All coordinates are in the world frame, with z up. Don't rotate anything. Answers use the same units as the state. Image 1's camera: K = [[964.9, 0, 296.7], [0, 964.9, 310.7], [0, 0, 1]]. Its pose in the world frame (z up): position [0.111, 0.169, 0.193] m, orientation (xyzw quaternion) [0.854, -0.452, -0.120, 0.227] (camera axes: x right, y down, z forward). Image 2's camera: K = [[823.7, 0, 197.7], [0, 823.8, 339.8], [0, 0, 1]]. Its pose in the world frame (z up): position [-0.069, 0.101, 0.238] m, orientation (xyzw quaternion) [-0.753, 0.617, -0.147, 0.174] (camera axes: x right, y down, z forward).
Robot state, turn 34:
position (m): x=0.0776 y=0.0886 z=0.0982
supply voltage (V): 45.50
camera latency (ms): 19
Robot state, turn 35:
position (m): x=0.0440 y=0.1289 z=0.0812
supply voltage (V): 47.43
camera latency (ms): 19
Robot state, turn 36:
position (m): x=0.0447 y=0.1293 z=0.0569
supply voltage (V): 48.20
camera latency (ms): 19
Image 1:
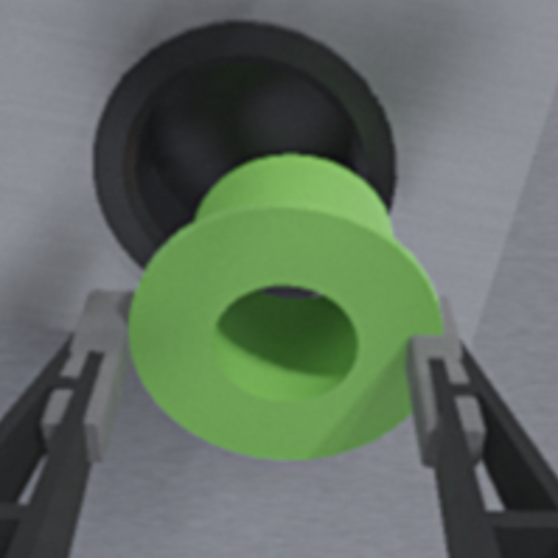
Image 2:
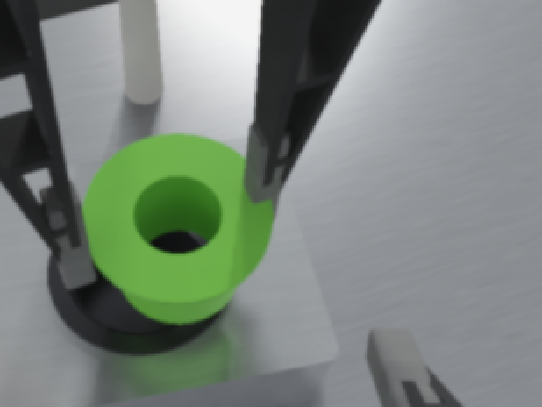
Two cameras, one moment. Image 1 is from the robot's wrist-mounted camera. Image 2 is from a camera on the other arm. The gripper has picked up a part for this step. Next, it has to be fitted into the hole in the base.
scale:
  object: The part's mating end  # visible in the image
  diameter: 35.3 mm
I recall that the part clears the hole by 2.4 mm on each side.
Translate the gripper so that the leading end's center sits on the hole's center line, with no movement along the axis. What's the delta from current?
x=0.0026 y=0.0122 z=0.0000
